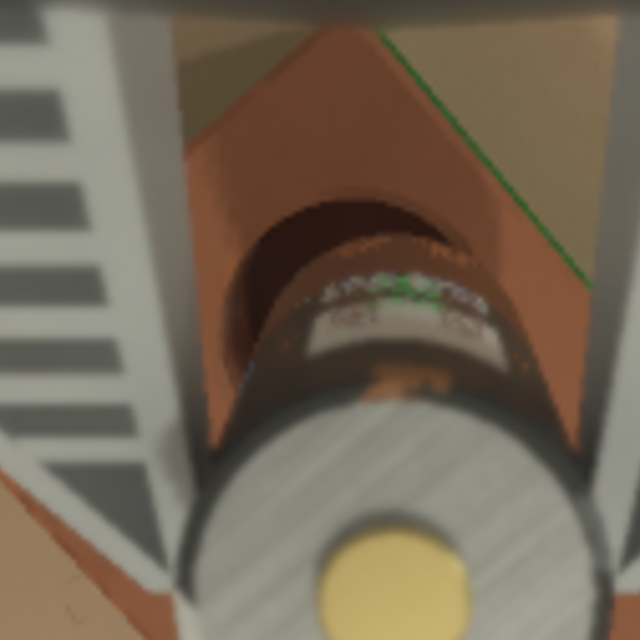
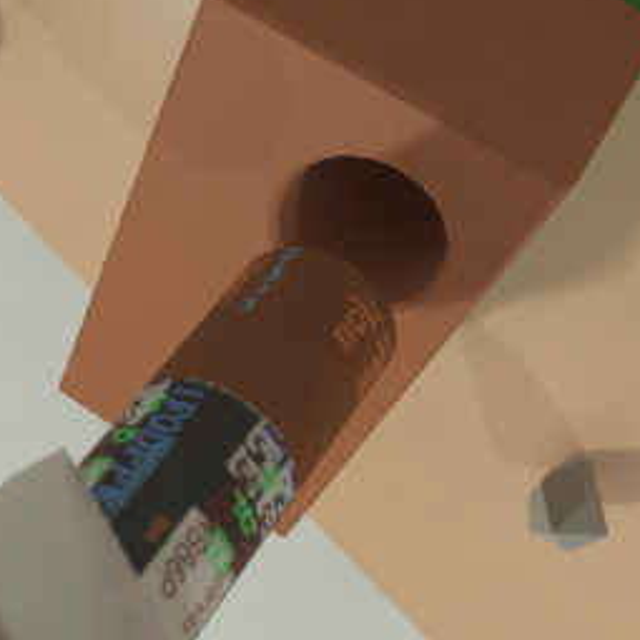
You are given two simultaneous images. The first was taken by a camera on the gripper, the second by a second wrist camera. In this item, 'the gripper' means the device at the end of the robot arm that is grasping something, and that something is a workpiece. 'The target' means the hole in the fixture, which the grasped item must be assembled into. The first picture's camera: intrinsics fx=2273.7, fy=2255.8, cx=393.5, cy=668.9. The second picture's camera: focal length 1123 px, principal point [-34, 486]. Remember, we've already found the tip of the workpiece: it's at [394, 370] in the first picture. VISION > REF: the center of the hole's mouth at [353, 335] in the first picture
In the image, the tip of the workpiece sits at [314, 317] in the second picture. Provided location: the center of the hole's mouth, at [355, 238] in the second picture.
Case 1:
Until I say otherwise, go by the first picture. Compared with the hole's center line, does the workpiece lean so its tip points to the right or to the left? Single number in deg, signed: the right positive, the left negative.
0
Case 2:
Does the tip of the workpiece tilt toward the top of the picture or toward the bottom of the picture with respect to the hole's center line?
up
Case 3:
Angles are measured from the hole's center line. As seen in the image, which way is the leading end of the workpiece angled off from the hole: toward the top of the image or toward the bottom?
top
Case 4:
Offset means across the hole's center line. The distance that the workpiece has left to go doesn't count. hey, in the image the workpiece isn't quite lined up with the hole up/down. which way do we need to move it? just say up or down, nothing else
up
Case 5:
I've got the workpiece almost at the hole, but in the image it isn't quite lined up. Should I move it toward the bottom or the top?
top
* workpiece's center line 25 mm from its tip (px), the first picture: [394, 428]
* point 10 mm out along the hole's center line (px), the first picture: [351, 348]
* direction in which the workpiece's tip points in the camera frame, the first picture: [0.00, -0.28, 0.96]
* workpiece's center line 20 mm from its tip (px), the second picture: [236, 418]
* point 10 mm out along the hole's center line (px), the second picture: [322, 282]
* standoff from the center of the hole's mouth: 12.4 mm
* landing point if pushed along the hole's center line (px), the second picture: [355, 261]
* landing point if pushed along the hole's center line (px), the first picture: [393, 352]
